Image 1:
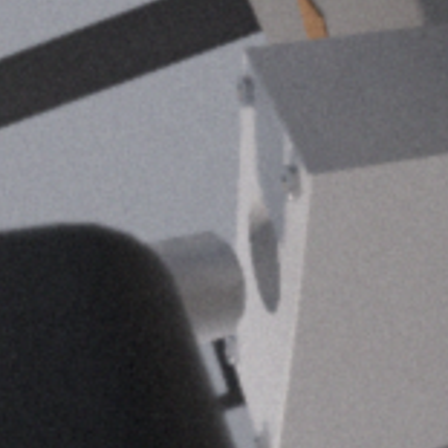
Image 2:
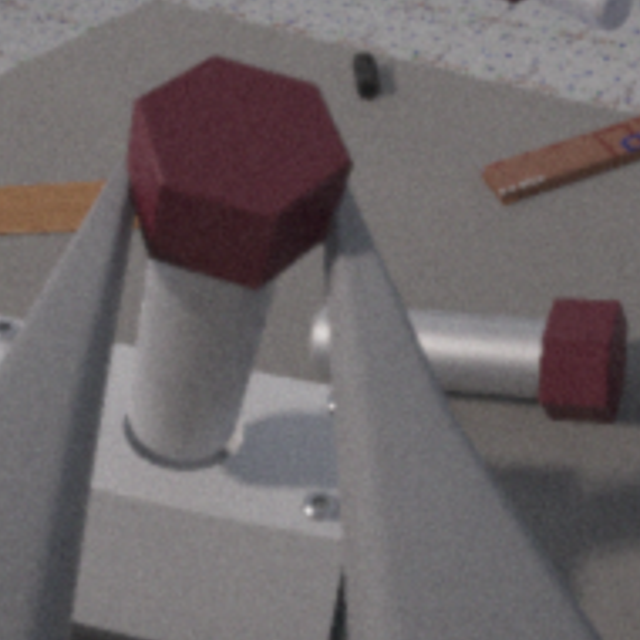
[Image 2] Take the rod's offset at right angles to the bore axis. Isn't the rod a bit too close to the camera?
Yes
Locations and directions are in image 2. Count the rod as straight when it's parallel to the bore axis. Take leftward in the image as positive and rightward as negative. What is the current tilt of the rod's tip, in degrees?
5°
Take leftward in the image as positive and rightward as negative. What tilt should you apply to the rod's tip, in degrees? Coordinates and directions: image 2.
-5°
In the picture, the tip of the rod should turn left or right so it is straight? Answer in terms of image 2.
right
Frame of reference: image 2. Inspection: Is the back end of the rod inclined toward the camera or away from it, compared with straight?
The back end is inclined 14° toward the camera.
